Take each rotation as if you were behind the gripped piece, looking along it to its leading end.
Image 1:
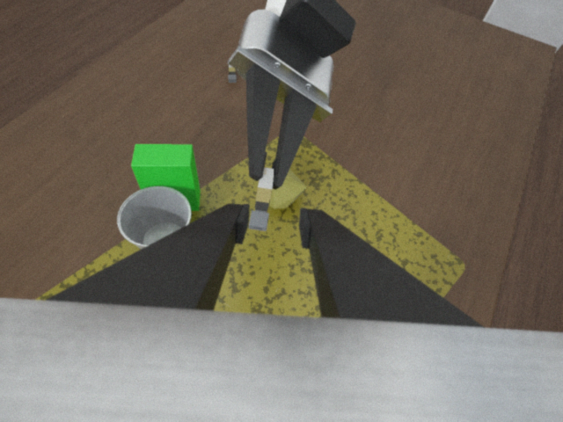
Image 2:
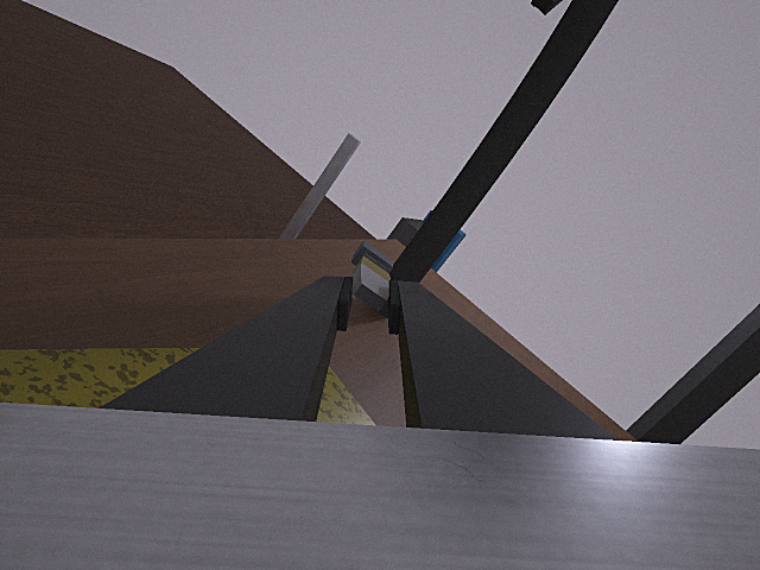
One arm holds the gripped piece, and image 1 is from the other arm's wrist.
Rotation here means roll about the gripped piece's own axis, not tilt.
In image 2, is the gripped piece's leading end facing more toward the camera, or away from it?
Away
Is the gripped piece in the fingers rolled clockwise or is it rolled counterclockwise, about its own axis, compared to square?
Clockwise
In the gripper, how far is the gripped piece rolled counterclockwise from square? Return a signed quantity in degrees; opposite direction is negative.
-31.7
